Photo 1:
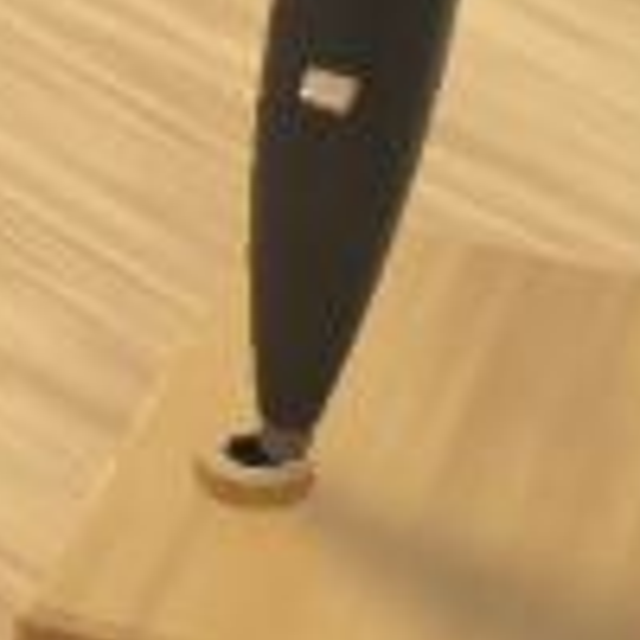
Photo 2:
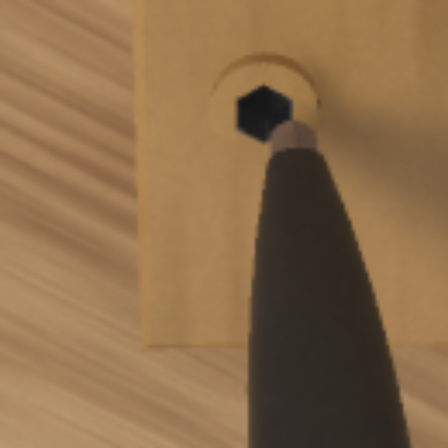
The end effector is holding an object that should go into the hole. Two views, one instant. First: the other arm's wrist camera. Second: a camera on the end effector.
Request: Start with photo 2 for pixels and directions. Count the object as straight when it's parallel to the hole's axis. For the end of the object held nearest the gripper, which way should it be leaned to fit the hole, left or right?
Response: left
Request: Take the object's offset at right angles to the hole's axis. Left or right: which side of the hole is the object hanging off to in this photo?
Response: right
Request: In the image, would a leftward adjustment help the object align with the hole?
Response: Yes
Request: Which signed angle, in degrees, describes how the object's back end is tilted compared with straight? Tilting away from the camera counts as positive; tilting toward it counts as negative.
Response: +16°
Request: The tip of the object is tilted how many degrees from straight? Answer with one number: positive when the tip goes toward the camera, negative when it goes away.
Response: +16°
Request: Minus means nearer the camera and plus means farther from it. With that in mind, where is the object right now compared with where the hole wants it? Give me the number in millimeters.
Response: +0.9 mm
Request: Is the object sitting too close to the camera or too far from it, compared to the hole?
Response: Too far
